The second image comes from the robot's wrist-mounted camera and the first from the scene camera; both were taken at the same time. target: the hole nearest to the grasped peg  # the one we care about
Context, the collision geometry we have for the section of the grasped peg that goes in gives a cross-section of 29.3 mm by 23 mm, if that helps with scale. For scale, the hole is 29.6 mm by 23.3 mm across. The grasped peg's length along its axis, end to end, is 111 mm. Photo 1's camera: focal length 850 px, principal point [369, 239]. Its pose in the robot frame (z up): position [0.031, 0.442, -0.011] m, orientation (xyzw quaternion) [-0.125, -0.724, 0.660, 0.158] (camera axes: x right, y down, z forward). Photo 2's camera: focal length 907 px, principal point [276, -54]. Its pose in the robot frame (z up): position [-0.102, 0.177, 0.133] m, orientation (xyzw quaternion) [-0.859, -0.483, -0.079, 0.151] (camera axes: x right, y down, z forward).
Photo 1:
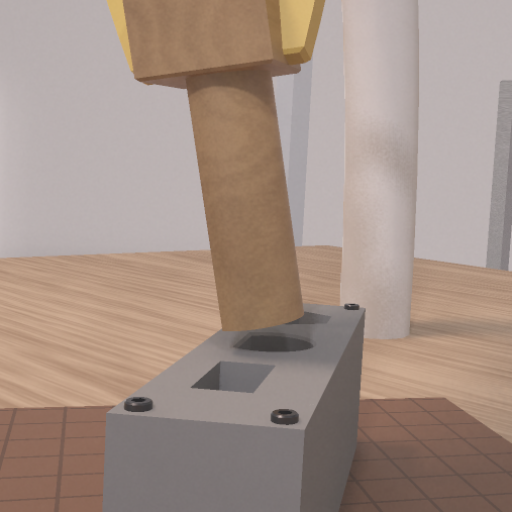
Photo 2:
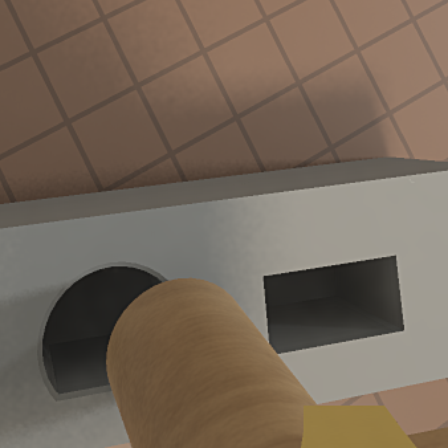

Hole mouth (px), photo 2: [115, 341]

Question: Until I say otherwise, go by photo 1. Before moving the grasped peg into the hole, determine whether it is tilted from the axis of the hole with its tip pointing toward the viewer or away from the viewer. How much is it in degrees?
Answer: 0.4 degrees away

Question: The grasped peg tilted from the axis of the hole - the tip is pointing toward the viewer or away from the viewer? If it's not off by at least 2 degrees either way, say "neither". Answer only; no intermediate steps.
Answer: neither
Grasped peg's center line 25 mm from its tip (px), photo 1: [247, 242]
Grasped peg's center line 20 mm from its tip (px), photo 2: [204, 397]
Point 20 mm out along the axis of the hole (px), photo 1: [272, 281]
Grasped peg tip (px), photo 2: [179, 350]

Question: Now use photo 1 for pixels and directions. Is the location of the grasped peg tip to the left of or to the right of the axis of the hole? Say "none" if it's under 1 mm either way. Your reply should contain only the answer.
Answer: Left

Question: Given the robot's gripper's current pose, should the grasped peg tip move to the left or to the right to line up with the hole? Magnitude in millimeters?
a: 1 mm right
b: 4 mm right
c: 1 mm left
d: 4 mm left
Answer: b

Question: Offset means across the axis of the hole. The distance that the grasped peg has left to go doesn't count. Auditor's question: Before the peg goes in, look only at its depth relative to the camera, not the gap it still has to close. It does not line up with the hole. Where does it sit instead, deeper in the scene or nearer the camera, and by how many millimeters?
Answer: Nearer the camera, 11 mm

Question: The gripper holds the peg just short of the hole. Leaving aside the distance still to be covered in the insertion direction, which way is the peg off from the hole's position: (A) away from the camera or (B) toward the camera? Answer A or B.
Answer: B
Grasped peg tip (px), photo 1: [258, 320]
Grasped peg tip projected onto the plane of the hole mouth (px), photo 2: [171, 340]

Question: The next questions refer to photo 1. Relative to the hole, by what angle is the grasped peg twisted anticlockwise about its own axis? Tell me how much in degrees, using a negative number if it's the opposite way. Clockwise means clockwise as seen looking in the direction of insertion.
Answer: -2.3
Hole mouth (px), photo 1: [269, 341]

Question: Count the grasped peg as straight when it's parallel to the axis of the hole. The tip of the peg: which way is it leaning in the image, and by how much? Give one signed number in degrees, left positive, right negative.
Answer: -11.0°

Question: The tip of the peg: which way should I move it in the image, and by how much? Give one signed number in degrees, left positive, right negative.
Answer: 11.0°
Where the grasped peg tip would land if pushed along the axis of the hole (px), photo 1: [256, 348]
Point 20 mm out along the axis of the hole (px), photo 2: [127, 365]
